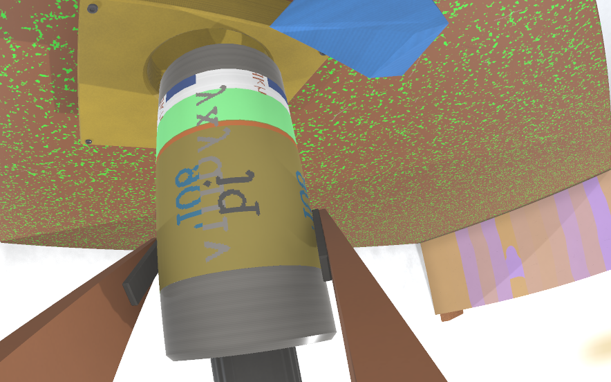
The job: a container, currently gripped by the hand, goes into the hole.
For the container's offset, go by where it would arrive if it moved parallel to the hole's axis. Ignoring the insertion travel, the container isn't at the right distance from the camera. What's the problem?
It's too close to the camera.
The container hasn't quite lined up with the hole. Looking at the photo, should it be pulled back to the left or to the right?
It should be pulled back to the left.
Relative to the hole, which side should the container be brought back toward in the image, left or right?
Left
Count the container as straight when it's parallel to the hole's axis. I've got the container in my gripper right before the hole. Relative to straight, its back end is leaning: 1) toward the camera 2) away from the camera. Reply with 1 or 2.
1
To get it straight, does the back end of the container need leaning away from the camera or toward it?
Away from the camera
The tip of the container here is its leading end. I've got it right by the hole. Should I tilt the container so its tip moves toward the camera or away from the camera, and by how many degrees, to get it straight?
Tip toward the camera, 7°
